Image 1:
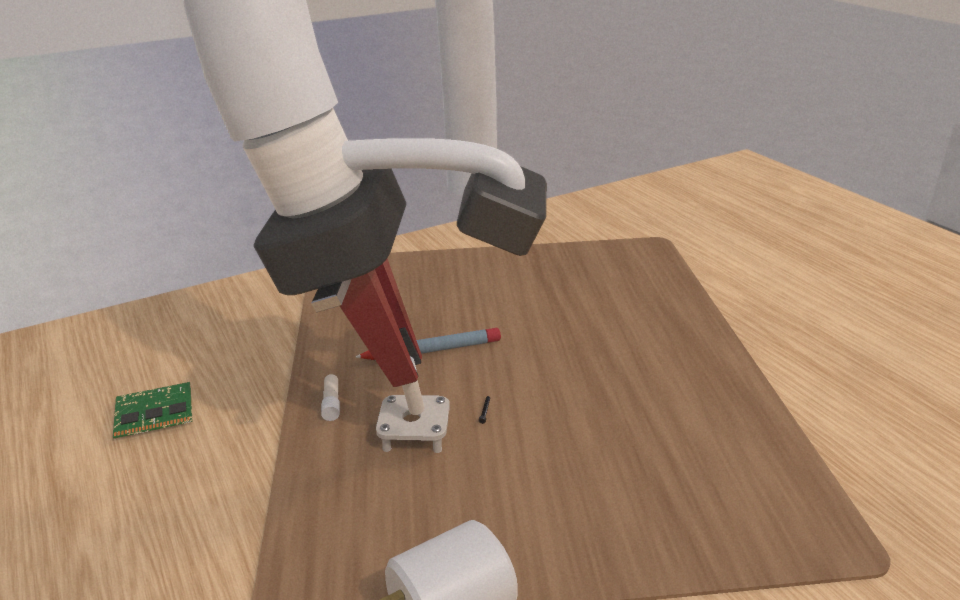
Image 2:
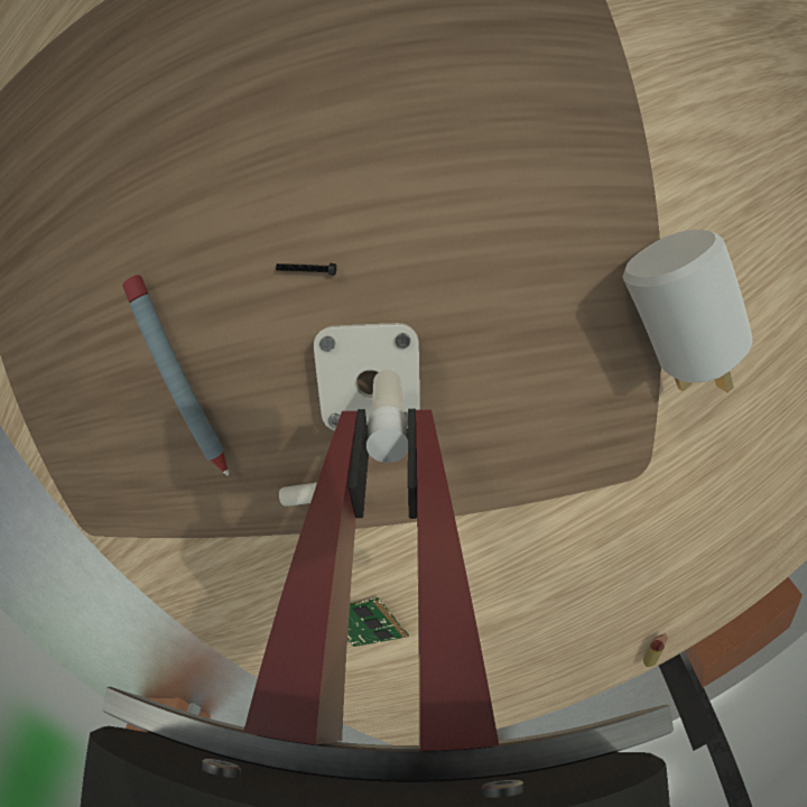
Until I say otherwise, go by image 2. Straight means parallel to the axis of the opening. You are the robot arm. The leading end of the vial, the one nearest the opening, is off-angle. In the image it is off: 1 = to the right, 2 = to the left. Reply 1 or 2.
2
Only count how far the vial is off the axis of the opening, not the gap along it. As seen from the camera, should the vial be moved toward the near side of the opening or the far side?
far
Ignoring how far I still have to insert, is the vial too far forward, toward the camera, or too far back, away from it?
It's too far forward.
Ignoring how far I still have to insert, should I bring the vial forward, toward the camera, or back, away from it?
I should bring it back.
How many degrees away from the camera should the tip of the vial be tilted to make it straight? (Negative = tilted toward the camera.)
7.1°
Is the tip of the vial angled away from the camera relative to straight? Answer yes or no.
no
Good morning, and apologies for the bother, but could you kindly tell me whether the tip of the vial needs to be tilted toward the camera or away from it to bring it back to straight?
Away
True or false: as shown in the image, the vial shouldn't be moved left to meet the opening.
False
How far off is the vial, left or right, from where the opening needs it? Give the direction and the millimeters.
5 mm right
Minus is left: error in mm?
5 mm
